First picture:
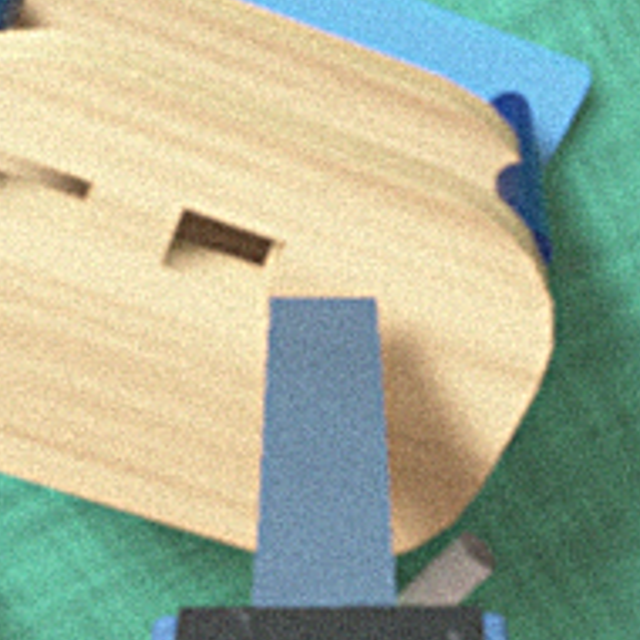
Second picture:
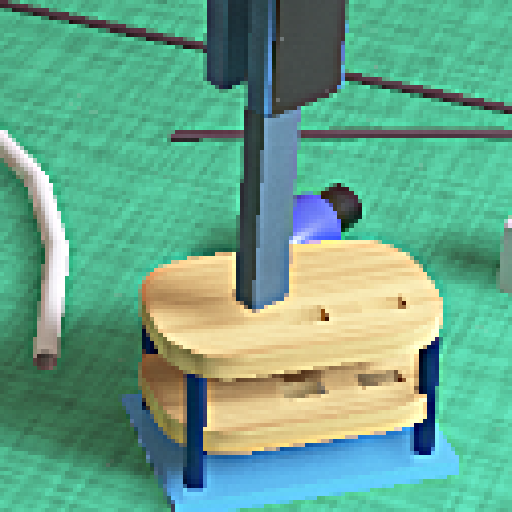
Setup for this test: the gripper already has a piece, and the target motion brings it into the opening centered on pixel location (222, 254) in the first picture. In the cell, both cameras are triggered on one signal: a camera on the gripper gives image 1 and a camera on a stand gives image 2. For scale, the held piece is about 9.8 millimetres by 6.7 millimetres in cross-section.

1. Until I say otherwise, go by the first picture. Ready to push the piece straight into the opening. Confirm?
Not yet. Swing the piece's back end 5 deg away from the camera, pivoting on its leading end. Twist it 22 deg clockwise, as seen from its back end. Move the piece 9.8 mm left and 3.4 mm towards the camera. Then push it straight in.
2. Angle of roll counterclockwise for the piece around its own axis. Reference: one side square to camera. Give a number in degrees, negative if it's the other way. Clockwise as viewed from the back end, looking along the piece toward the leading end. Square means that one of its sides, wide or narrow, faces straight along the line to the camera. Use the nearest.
0
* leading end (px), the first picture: [323, 328]
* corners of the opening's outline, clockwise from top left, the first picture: [183, 206], [286, 242], [260, 301], [158, 266]
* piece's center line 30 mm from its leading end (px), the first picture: [324, 518]
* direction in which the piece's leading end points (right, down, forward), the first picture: [-0.01, -0.49, 0.87]
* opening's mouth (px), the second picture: [305, 315]
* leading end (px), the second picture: [260, 298]
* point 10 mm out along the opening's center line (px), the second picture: [306, 276]
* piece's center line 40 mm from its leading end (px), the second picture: [270, 143]
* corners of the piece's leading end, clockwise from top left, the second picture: [234, 298], [268, 284], [287, 298], [253, 312]
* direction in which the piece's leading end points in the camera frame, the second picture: [-0.03, 0.80, 0.59]
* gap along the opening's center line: 5.7 mm
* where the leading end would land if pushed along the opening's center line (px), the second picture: [260, 320]
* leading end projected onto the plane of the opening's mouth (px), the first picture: [324, 295]
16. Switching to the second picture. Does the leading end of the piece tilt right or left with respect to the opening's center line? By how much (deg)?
left, 2 deg
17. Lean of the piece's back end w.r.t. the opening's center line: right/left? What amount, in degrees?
right, 2 deg
